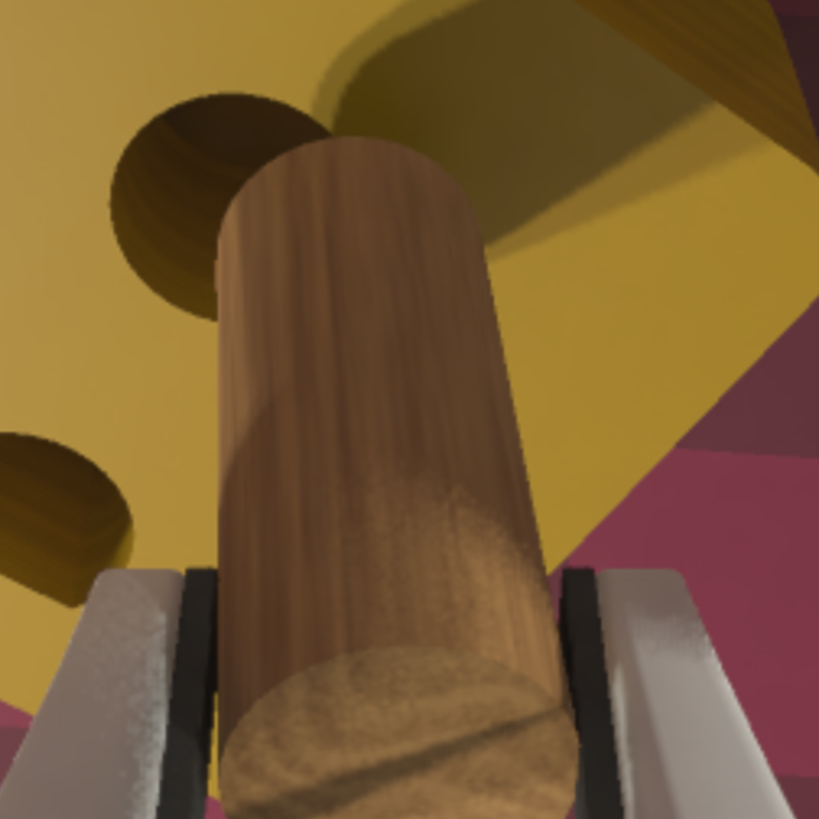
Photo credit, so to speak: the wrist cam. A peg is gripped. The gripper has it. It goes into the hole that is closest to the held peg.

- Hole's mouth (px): (238, 214)
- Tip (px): (350, 259)
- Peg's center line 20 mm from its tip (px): (368, 452)
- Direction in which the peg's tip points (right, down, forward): [-0.07, -0.69, 0.72]

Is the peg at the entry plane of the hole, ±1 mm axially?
No
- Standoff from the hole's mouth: 7.1 mm
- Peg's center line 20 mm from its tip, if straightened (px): (344, 451)
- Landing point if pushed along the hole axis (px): (351, 202)

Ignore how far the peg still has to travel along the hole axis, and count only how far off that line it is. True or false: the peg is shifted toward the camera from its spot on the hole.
True

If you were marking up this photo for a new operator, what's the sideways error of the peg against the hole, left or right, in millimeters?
Right, 7.2 mm

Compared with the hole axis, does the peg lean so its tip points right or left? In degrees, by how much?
4° left

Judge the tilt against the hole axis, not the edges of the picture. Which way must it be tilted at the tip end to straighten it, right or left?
right
